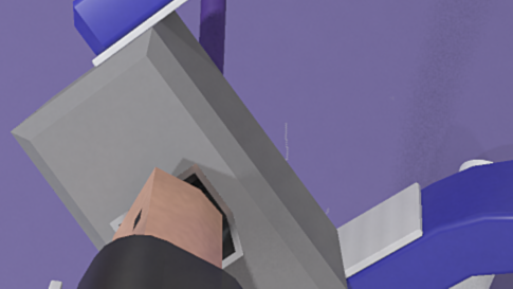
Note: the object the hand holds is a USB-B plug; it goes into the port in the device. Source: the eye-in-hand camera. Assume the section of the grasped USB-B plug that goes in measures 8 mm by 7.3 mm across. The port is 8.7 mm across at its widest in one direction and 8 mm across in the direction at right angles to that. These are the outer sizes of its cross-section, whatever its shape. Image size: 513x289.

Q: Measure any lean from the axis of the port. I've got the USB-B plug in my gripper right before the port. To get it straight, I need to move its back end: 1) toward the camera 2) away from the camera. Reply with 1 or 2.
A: 1
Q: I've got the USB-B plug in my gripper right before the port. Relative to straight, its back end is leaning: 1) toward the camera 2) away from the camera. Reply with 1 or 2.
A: 2
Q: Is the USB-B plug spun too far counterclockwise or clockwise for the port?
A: Counterclockwise
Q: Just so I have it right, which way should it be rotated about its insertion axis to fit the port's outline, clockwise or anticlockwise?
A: Clockwise
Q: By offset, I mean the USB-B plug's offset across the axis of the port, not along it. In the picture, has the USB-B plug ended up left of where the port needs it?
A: Yes
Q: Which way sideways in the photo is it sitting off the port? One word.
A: left
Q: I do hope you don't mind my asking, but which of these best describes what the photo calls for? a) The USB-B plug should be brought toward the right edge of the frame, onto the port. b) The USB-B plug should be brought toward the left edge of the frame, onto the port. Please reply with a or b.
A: a
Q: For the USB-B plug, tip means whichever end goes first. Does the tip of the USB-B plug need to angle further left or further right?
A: Further right
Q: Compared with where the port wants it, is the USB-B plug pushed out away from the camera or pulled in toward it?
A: Pulled in
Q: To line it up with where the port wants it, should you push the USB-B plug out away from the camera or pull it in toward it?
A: Push out
